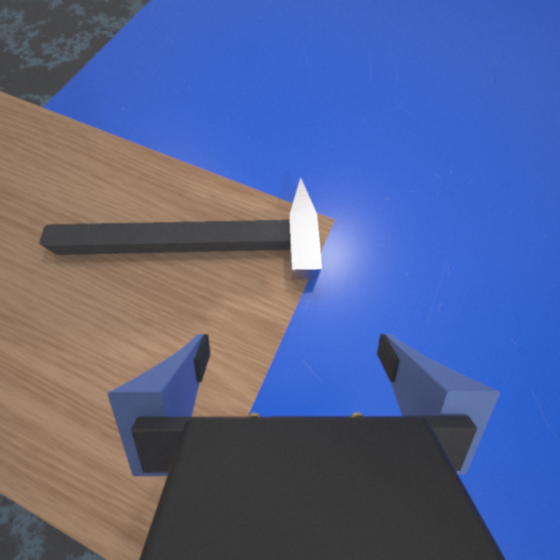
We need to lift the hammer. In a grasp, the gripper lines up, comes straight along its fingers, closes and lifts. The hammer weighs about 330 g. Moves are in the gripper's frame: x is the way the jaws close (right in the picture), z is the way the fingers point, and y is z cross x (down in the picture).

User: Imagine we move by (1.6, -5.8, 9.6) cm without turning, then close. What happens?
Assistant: The fingers miss it, and close on air.

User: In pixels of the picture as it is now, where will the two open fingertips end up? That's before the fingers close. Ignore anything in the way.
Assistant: (250, 206) and (369, 206)

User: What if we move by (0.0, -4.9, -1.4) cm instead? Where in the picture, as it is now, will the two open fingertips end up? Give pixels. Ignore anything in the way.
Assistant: (192, 269) and (404, 269)

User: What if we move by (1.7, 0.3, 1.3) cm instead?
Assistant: (243, 334) and (398, 334)

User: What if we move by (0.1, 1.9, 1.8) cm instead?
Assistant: (219, 351) and (365, 351)

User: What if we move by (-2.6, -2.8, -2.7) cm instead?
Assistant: (128, 327) and (347, 327)
